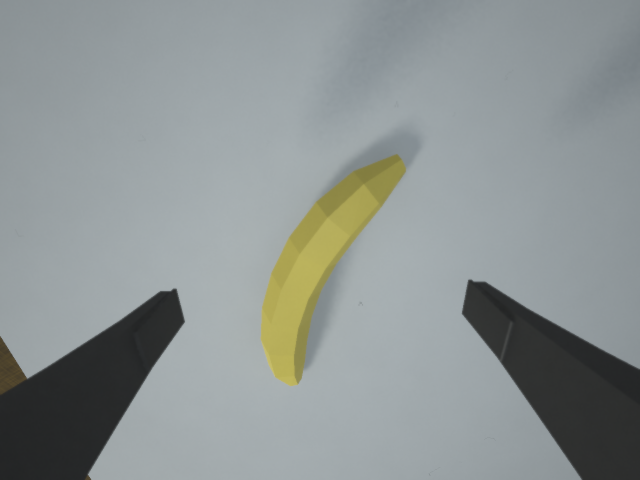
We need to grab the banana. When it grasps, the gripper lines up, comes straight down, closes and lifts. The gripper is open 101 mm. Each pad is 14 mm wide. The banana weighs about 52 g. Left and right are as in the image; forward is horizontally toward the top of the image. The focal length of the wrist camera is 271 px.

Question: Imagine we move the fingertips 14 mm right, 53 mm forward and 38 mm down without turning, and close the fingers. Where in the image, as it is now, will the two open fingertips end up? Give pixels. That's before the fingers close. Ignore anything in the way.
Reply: [233, 145] and [476, 137]

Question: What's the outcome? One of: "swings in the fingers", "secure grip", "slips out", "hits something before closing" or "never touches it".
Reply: never touches it
